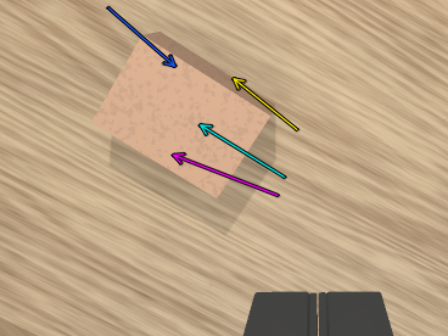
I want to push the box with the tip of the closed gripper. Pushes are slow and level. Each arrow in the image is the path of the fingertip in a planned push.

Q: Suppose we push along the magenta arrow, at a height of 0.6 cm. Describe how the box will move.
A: It slides, and turns clockwise by about 45° (seen from above).
